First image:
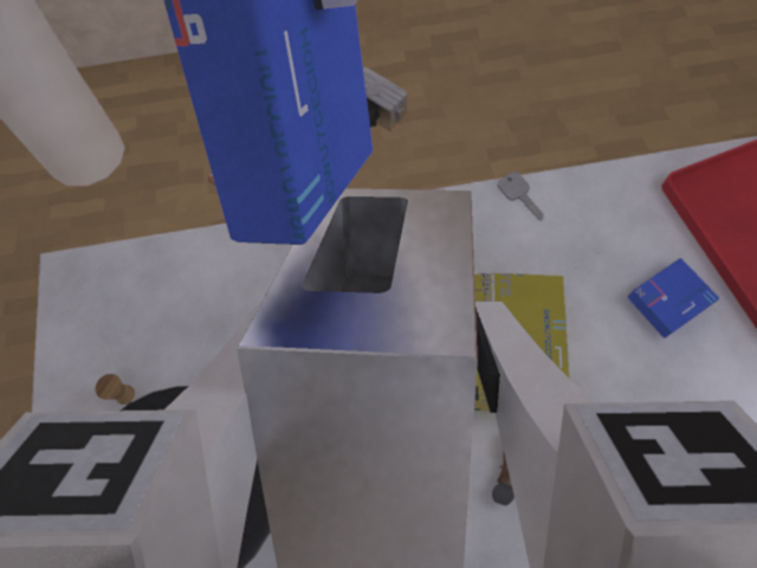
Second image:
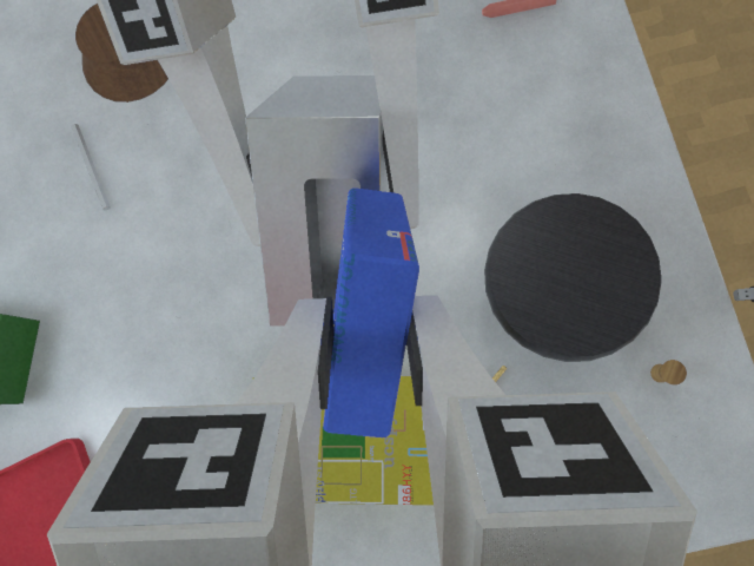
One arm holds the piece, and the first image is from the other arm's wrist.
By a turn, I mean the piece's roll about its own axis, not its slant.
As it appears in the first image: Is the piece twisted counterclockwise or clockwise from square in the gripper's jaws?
Clockwise
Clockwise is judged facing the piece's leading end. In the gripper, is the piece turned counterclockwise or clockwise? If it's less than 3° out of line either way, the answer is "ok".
Counterclockwise
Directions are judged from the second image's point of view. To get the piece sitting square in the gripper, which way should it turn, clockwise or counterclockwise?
Counterclockwise
